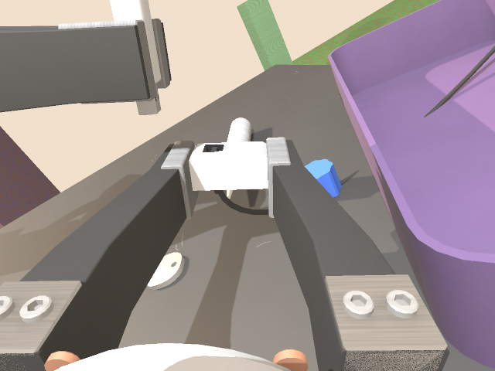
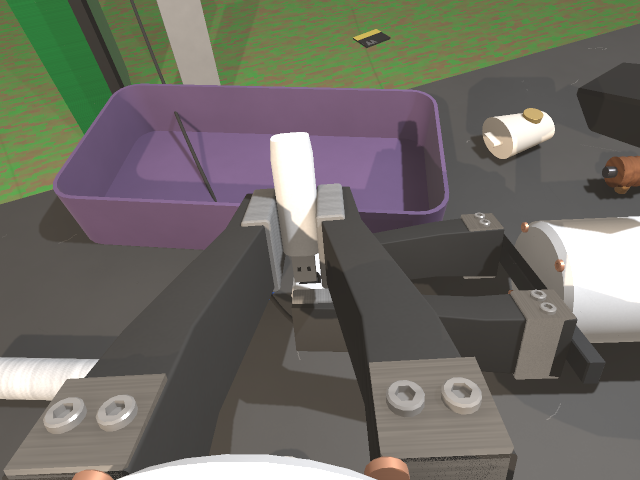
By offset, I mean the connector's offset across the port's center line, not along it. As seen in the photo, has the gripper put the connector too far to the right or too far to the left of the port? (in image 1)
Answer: It has put it too far to the left.
